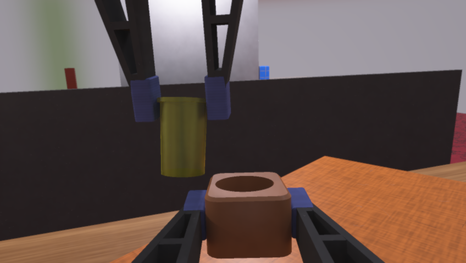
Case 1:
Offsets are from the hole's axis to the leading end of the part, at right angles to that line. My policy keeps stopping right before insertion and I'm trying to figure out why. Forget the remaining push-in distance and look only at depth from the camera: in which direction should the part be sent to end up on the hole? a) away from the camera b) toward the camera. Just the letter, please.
b
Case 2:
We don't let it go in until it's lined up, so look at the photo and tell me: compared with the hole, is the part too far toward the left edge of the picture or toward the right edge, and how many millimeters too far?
Toward the left edge, 30.3 mm
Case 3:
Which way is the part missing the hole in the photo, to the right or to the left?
It's missing it to the left.
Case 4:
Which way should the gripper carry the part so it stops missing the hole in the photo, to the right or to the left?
It should carry it to the right.
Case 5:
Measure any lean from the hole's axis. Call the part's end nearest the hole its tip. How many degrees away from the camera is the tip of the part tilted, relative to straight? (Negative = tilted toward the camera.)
-4°
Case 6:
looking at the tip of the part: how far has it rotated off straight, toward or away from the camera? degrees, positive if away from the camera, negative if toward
-4°
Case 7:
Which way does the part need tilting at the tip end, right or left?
Right
